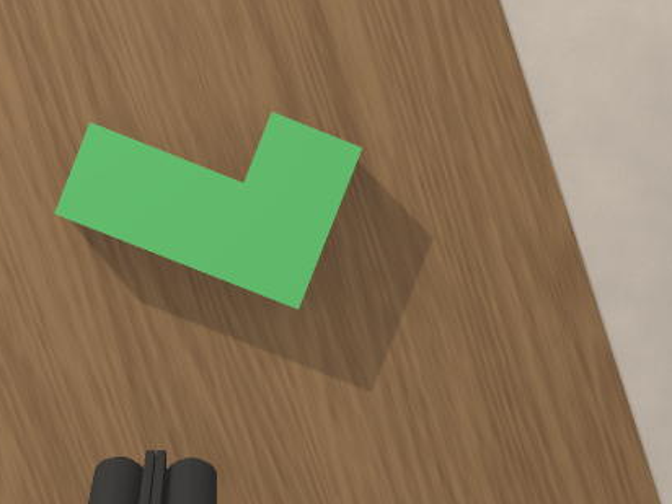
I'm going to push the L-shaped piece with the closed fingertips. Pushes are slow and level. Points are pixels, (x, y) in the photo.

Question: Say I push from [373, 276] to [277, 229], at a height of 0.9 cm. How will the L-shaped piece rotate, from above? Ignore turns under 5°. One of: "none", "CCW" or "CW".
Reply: none

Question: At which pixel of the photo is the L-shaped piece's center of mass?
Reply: [219, 206]

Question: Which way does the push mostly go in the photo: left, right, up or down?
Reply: left
